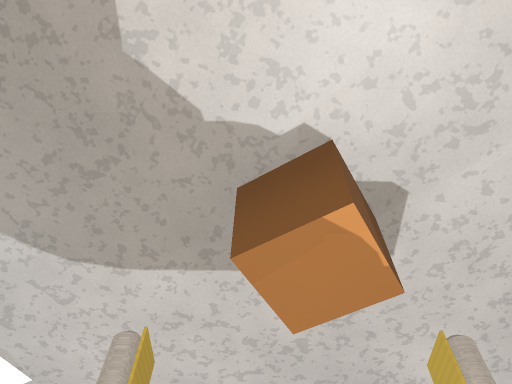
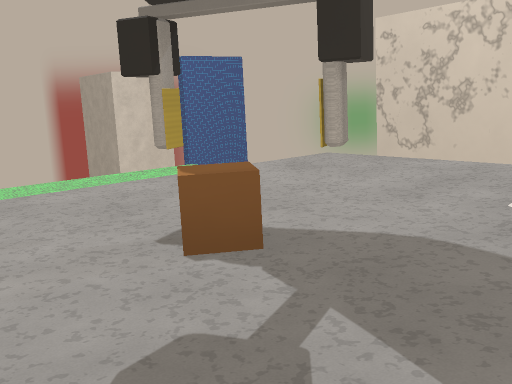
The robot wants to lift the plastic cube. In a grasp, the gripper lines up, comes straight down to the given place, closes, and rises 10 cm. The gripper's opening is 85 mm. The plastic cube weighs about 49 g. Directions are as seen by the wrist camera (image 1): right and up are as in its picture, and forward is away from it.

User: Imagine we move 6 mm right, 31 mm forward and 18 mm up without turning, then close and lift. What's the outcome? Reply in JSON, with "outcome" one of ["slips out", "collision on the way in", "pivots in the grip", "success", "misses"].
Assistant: {"outcome": "slips out"}

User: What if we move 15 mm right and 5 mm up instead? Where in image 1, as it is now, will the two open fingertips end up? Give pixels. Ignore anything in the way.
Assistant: (202, 328) and (483, 331)

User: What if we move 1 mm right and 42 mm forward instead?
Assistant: (179, 306) and (389, 308)

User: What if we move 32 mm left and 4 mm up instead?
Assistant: (45, 332) and (326, 336)

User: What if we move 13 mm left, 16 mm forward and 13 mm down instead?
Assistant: (124, 365) and (372, 368)
